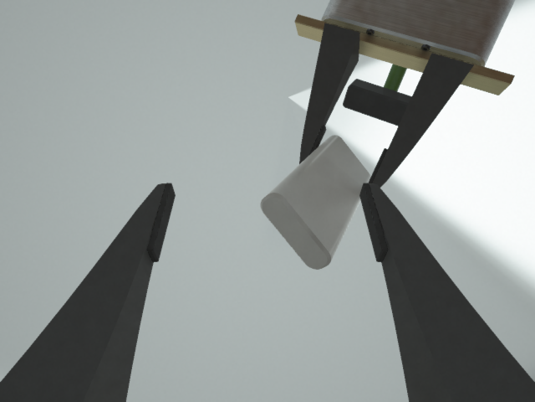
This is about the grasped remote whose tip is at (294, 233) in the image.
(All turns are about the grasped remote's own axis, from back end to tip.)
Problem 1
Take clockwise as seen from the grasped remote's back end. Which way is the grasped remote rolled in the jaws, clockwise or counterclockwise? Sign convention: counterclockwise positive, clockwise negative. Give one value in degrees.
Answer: +32
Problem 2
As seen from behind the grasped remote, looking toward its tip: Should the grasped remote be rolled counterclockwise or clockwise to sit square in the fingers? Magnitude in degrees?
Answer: 32° clockwise
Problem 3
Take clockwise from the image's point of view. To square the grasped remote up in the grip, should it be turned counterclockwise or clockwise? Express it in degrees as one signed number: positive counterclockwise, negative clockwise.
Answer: +32
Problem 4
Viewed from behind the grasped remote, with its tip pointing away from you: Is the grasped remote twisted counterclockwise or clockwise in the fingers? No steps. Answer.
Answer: Counterclockwise
